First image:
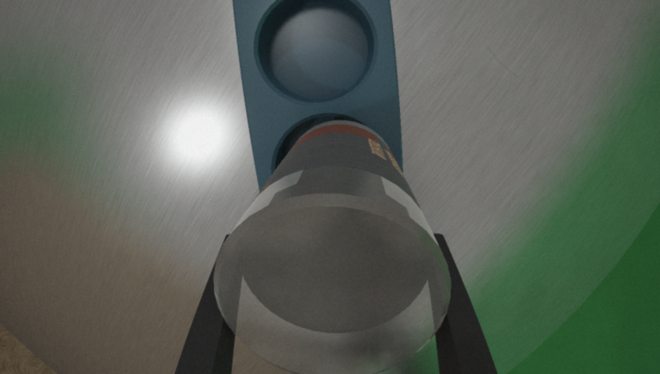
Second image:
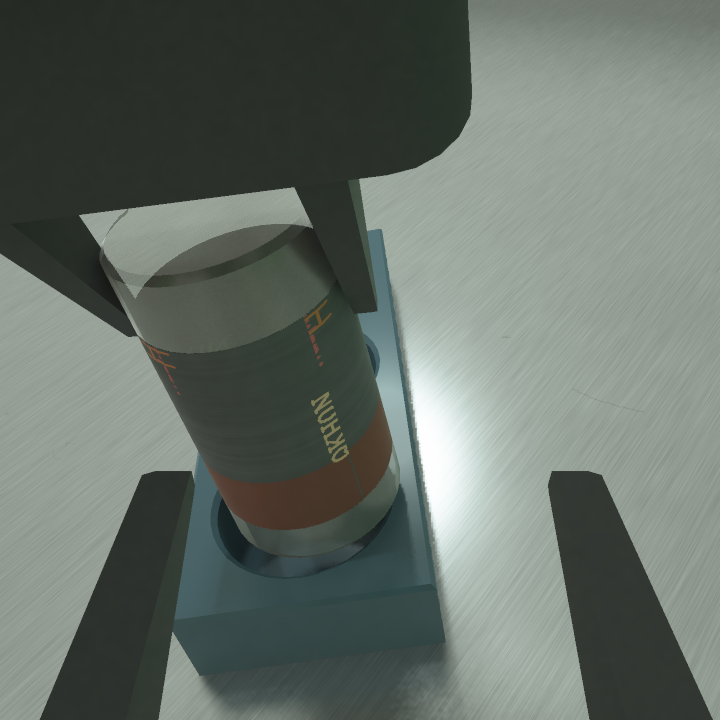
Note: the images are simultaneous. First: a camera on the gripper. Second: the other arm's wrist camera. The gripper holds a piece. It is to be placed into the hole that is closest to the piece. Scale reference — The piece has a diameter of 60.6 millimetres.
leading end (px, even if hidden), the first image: x=340, y=173
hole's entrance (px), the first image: x=329, y=171
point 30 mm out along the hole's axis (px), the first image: x=329, y=189
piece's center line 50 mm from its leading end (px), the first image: x=338, y=210
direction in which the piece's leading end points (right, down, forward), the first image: [0.05, -0.34, 0.94]
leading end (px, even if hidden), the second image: x=316, y=487
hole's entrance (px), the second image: x=301, y=497
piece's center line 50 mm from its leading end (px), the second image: x=276, y=384
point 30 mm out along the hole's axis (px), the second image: x=282, y=439
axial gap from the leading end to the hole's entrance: 4.3 mm
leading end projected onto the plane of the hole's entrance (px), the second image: x=319, y=495
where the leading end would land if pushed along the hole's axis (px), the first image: x=340, y=171
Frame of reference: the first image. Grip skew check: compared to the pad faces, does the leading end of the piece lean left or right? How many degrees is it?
right, 3°
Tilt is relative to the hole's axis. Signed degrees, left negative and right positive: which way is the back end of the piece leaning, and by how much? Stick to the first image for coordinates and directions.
-3°
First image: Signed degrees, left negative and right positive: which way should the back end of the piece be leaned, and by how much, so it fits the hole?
+3°
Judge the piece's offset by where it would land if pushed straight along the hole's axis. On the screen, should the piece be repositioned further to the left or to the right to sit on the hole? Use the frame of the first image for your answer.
It should be repositioned further to the left.
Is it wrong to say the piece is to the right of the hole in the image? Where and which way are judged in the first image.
No
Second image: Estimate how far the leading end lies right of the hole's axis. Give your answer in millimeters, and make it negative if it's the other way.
6.1
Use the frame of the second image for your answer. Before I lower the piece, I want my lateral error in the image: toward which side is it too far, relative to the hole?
The right.
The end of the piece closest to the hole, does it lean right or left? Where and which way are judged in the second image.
It leans right.
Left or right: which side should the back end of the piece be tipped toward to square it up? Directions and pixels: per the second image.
Right
